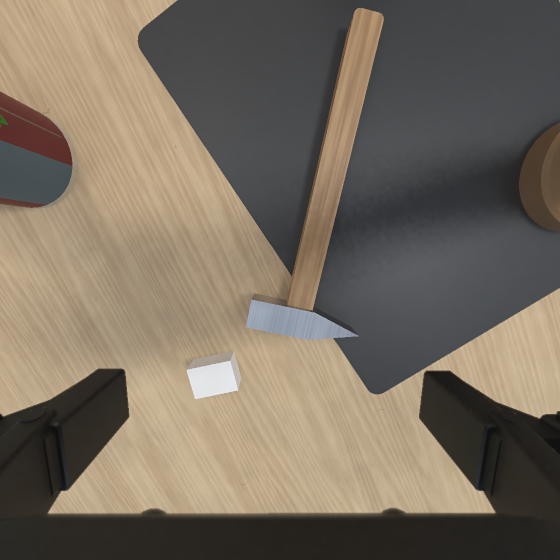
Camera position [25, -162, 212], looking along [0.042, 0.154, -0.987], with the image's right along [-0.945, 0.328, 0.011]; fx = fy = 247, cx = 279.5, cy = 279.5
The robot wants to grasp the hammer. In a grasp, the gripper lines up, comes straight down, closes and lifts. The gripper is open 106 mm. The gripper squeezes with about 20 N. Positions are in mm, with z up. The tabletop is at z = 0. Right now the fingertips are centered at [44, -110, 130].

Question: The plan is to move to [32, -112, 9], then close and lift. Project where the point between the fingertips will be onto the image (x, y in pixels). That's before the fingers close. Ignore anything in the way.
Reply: [288, 298]

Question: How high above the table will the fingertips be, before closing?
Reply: 9 mm

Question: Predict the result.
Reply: It's held firmly, and lifts cleanly.

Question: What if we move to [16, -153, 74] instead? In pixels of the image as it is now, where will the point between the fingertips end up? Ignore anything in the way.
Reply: [298, 249]

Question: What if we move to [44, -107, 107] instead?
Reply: [277, 368]

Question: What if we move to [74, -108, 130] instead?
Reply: [199, 424]

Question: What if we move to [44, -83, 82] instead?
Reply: [291, 381]

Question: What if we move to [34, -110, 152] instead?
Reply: [307, 432]

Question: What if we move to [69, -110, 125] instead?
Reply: [213, 407]

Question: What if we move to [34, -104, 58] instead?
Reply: [293, 328]

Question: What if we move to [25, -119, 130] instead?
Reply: [315, 356]
